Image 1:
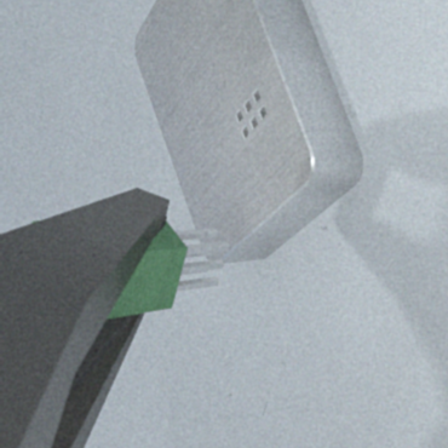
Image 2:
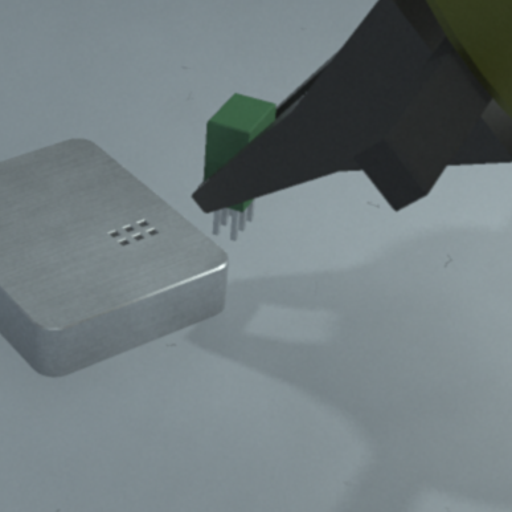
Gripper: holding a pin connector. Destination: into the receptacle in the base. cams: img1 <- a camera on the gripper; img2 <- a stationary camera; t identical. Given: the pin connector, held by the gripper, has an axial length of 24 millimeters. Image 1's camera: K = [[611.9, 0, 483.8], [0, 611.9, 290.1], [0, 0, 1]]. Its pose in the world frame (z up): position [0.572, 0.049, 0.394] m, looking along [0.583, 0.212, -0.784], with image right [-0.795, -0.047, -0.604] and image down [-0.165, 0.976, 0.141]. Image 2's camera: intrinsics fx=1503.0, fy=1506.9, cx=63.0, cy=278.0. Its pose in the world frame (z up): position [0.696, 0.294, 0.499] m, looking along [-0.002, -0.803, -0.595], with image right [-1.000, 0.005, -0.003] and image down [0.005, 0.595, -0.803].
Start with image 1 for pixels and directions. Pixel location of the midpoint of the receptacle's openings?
(250, 114)
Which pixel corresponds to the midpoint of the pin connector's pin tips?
(216, 257)
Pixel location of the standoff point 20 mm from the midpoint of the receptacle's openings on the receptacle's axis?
(140, 103)
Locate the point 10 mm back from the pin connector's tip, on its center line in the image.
(151, 263)
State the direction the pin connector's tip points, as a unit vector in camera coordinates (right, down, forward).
[0.60, -0.14, 0.78]
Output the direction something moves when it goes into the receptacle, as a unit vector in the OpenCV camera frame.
[0.60, -0.14, 0.78]
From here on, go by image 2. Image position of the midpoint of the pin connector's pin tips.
(233, 226)
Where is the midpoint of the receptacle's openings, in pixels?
(133, 232)
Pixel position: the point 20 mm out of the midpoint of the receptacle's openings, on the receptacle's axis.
(136, 148)
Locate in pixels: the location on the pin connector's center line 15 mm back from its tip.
(238, 156)
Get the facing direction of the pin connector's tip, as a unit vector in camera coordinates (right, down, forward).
[0.00, 0.80, 0.60]
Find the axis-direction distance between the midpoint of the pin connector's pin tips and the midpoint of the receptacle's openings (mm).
17.5
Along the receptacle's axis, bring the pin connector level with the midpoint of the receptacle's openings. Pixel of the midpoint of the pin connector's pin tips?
(227, 302)
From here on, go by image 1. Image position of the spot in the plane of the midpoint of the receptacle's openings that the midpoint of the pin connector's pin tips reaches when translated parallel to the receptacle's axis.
(307, 247)
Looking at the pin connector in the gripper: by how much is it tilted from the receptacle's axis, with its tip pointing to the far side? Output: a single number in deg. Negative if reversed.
0
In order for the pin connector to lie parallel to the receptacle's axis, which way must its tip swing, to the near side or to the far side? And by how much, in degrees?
0°
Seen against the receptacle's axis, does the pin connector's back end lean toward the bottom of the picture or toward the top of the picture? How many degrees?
0°
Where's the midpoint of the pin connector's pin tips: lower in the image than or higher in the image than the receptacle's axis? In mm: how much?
24.4 mm lower
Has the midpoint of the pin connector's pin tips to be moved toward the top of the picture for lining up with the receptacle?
yes
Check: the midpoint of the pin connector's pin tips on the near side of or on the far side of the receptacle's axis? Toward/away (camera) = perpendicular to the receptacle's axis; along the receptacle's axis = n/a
near side
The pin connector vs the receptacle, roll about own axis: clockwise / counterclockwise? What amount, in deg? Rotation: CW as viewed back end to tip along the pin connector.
29° counterclockwise
